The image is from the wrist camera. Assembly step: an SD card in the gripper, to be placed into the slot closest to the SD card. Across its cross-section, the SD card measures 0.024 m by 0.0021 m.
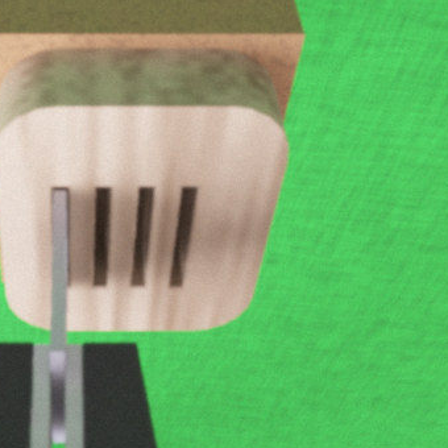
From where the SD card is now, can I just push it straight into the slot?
Yes. It's lined up and straight, so slide it straight in.
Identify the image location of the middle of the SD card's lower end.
(61, 241)
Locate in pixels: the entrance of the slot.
(61, 241)
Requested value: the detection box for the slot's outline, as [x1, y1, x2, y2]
[52, 187, 69, 287]
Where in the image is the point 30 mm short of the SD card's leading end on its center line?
(58, 390)
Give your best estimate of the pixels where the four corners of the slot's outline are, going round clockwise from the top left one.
(52, 187), (68, 187), (69, 287), (54, 287)
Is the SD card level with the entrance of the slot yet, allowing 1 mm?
yes
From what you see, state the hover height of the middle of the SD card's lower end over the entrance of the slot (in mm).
0.2 mm
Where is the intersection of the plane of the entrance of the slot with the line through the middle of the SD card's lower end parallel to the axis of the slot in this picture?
(61, 241)
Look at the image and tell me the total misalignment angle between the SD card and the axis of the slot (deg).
0°
